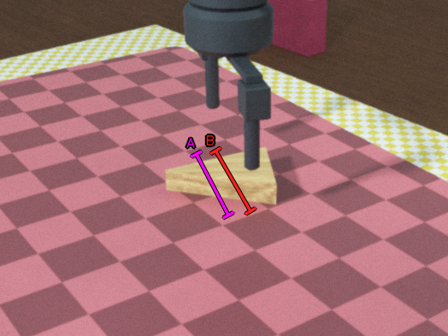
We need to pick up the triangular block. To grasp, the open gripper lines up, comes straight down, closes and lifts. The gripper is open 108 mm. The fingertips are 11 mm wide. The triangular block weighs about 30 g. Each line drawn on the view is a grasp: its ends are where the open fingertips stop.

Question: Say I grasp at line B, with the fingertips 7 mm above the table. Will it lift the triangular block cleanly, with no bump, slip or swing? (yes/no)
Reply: yes
